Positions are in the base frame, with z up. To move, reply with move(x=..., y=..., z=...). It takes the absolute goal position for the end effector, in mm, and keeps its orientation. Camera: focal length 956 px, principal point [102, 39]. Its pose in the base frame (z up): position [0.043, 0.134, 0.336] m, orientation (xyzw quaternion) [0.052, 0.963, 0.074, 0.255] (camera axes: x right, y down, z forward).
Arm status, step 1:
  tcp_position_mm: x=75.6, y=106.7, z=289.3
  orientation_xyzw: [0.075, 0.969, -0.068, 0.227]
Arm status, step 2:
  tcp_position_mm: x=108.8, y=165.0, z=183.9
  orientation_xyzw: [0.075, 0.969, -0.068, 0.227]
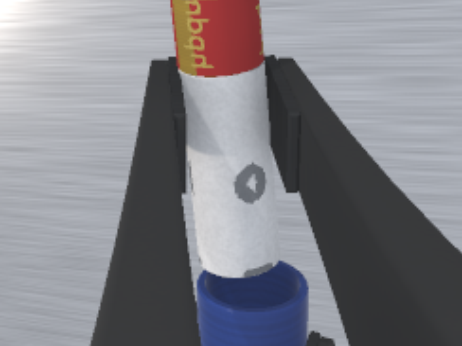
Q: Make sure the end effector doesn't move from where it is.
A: move(x=108.8, y=165.0, z=183.9)
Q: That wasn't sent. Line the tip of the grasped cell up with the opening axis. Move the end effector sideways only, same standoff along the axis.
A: move(x=107.2, y=165.0, z=182.1)
